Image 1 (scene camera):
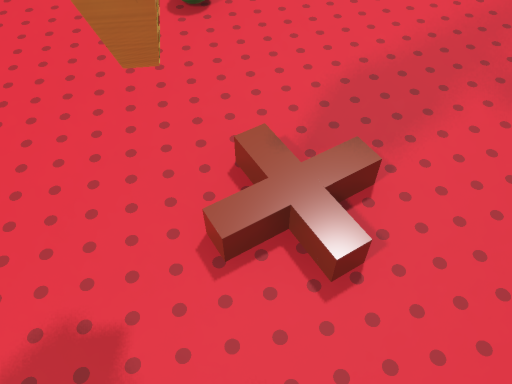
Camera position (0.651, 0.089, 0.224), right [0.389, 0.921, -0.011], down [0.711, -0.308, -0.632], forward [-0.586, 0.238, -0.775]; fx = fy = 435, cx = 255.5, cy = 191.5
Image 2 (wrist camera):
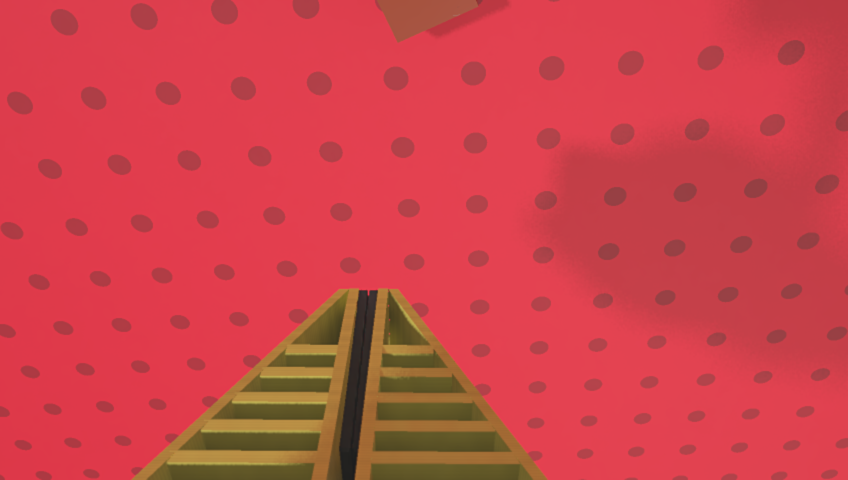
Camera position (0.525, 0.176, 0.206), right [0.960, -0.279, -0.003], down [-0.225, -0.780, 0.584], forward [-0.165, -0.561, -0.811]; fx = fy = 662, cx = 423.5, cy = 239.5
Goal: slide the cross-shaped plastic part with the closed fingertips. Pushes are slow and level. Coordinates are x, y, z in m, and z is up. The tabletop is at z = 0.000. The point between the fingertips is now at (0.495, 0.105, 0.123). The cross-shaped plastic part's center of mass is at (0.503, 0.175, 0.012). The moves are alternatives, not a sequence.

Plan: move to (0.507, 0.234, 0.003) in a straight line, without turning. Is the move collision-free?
No.

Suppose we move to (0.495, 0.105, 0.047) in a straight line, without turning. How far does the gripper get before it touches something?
All the way

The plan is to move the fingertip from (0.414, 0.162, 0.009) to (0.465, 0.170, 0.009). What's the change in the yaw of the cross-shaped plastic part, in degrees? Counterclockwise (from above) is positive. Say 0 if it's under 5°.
0

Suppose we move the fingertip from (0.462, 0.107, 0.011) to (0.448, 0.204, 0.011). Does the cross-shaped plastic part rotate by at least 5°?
Yes.

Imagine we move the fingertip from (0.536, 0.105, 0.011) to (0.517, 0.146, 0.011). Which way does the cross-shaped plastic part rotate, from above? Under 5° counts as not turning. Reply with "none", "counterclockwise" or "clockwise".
clockwise

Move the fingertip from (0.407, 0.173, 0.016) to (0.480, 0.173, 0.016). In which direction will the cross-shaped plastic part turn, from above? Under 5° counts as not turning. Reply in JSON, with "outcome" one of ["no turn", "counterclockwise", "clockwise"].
{"outcome": "no turn"}

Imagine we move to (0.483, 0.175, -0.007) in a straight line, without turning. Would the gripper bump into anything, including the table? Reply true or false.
true

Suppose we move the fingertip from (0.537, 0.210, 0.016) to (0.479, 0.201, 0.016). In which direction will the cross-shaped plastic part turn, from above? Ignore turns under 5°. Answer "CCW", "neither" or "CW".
CCW

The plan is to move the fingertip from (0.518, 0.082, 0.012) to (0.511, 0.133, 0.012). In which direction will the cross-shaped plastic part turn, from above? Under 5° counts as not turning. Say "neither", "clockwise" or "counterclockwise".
neither

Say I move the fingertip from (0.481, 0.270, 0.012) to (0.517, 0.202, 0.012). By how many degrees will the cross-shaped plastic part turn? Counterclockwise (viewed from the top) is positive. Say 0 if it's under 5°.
-24

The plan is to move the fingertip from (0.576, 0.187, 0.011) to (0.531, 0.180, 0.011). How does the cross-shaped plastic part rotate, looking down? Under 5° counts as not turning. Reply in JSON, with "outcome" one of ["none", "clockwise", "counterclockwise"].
{"outcome": "none"}

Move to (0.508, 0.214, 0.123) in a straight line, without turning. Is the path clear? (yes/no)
yes
